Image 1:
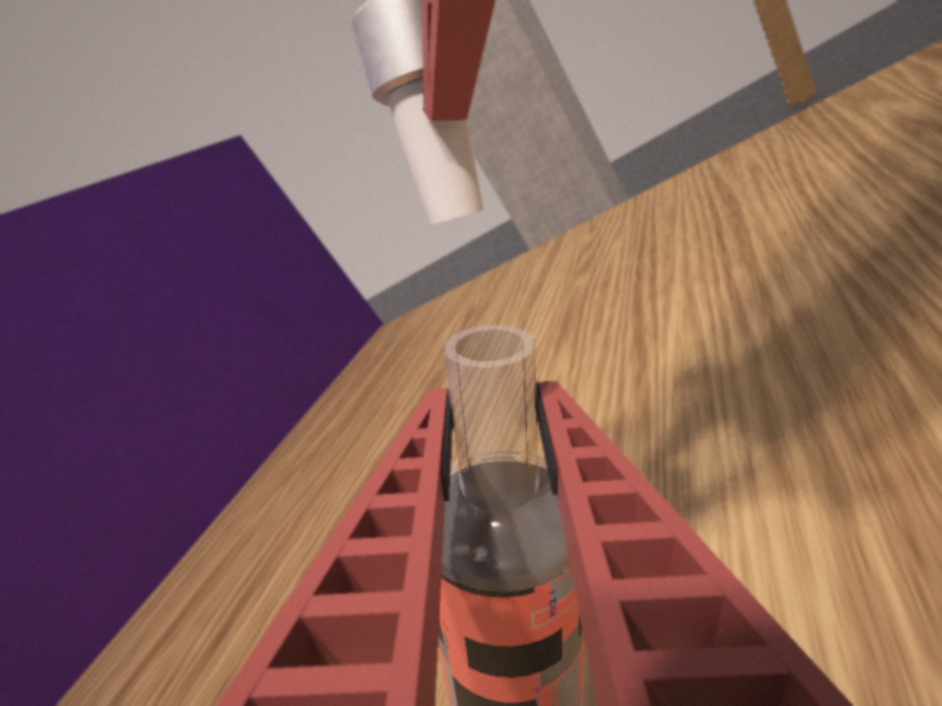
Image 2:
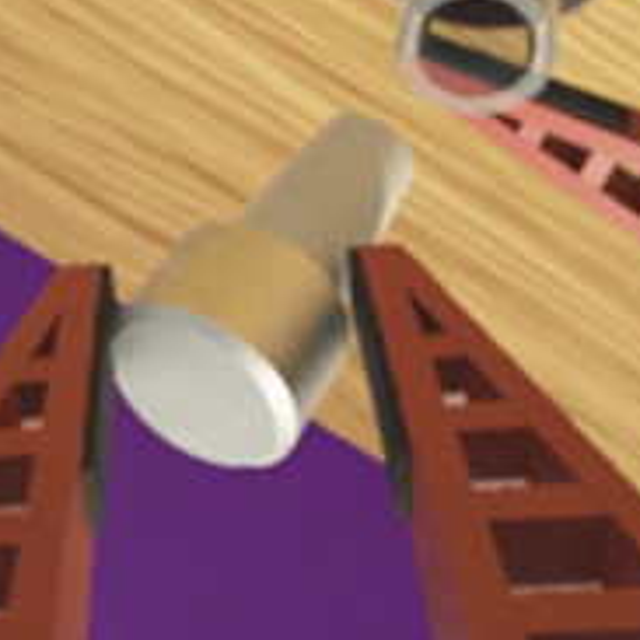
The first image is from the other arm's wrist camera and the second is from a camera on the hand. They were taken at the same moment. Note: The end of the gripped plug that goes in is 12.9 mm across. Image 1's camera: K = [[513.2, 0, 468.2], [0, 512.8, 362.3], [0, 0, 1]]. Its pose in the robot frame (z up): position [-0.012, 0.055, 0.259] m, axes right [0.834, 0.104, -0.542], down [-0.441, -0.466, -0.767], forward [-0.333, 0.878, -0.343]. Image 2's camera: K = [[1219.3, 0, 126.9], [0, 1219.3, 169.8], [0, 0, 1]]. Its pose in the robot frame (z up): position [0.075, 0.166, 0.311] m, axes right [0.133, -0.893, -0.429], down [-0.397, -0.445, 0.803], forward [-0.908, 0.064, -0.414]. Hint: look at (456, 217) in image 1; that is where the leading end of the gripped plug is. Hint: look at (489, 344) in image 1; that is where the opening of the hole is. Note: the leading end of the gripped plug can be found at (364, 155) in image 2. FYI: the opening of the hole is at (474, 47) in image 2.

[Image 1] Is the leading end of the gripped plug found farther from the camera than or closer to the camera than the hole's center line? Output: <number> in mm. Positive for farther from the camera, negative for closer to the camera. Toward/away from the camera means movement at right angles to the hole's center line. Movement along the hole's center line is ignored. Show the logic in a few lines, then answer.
Image 1: tip at (456, 217), hole at (489, 344)
Image 2: tip at (364, 155), hole at (474, 47)
Let g be the gap along the axis, d the offset away from image 1's camera, and s the offset to the right in image 1
s ≈ -4.2 mm
In image 1 it looks 24.4 mm out along the axis: 0.89 g + 0.46 d + 0.01 s = 24.4
In image 2 it looks -9.4 mm across the axis (right is positive): -0.97 d + 0.25 s = -9.4
Solving: g = 23.0 mm, d = 8.6 mm
=> 8.6
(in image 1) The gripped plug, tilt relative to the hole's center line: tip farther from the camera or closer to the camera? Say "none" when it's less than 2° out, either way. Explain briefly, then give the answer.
If it were straight, the gripped plug would be seen about 77° from end-on
It's seen about 90° from end-on
Its tail end leans 90 - 77 = 13° farther from the camera, so its tip points closer to the camera
=> closer
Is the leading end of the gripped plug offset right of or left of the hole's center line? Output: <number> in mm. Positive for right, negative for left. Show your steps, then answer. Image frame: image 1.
Tip at (456, 217), hole at (489, 344)
Gap along the axis ≈ 23.0 mm
Pushed straight in, it lands at (467, 327)
Its miss has a component of 20.7 px left
Scale that way ≈ 4.92 px/mm
Offset = 20.7 / 4.92 = 4.2 mm
=> -4.2
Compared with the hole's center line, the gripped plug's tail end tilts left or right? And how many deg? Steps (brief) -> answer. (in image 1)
Tip at (456, 217)
30 mm back along its center line: (411, 44)
If it were straight, that would be at (439, 29)
The difference has a component of 31.4 px left
At about 5.98 px/mm, that's 31.4 / 5.98 = 5.3 mm
Its tail end leans asin(5.3 / 30) = 10° that way, so its tip points right
=> left, 10°
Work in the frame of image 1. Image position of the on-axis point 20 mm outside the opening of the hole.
(482, 244)
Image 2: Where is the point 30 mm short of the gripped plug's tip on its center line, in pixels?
(225, 349)
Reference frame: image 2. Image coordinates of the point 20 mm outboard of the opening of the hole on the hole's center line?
(463, 135)
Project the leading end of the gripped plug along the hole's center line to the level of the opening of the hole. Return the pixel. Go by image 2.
(390, 53)
